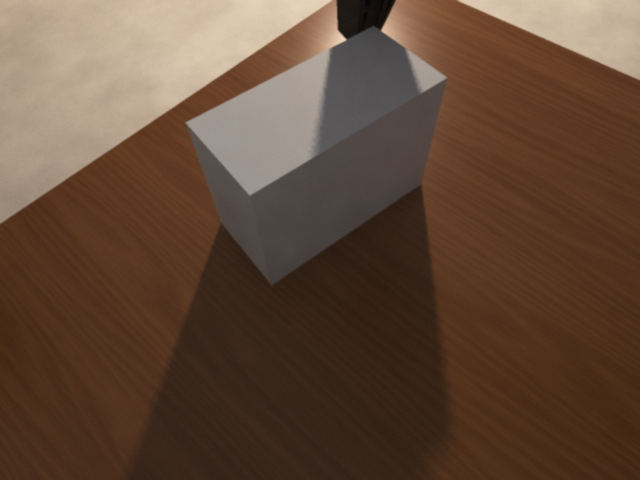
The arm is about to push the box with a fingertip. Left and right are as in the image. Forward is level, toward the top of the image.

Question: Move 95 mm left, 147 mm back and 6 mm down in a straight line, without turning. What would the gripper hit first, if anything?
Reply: The box
